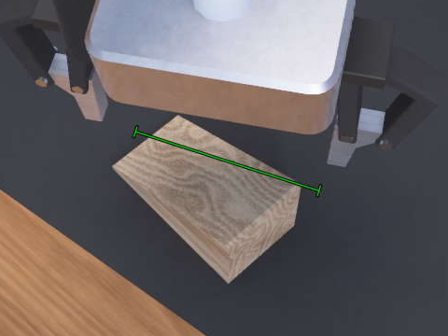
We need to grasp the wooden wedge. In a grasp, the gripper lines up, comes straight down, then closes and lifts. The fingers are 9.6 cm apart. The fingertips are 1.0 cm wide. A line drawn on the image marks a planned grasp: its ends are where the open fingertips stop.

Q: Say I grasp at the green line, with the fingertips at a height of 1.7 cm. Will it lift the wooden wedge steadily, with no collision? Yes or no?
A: No
